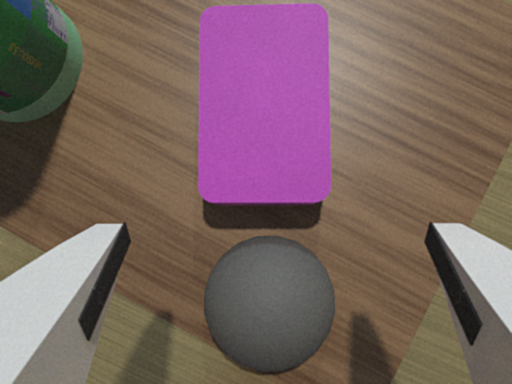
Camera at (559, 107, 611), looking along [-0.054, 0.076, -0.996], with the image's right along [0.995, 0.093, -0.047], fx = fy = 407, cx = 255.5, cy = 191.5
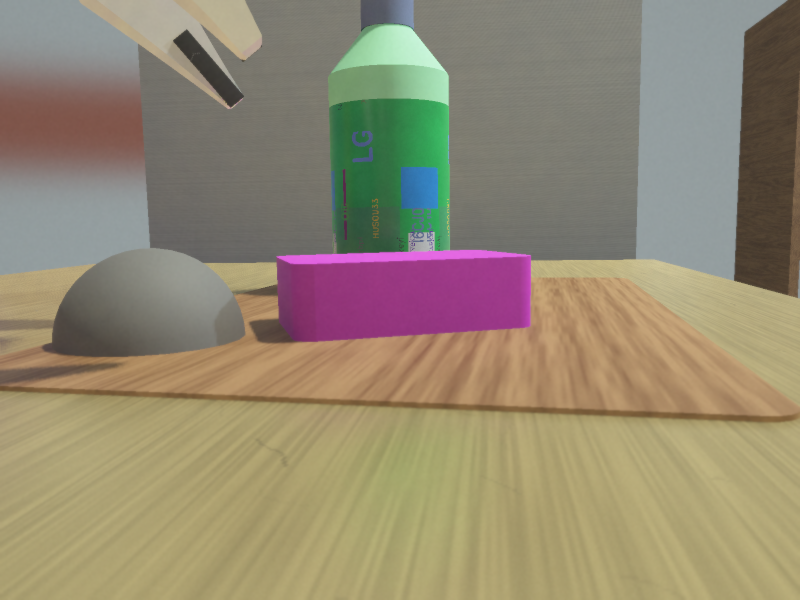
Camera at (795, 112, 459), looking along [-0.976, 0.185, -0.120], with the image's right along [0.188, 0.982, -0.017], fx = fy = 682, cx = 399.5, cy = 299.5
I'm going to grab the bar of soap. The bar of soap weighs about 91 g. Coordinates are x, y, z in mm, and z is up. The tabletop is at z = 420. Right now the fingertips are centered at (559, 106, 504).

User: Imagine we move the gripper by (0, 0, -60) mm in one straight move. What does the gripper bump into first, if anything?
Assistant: Nothing

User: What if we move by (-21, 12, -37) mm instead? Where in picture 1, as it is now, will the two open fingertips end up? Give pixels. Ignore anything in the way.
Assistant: (114, 191) and (330, 190)

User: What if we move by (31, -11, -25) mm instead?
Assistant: (246, 273) and (495, 275)

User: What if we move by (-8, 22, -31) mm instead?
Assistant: (145, 166) and (372, 164)

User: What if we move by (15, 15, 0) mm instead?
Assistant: (188, 180) and (487, 178)

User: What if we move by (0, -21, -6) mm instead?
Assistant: (127, 307) and (413, 309)
